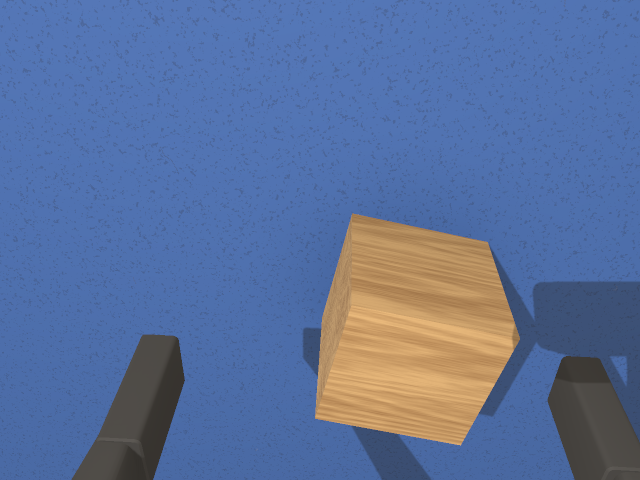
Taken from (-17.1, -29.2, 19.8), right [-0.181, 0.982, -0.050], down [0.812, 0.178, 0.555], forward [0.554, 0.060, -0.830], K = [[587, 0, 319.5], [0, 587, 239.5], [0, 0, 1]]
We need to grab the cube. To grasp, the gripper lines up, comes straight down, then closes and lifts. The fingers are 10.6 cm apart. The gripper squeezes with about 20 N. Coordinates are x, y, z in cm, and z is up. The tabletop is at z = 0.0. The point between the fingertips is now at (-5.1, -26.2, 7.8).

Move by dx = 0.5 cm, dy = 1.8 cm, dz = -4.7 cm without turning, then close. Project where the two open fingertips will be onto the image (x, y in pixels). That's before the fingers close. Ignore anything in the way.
(261, 282) and (558, 297)

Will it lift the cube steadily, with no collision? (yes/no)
yes

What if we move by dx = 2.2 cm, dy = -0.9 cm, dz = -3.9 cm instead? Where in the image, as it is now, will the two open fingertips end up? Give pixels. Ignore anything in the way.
(180, 320) and (473, 335)

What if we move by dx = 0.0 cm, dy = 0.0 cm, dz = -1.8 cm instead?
(196, 317) and (537, 335)
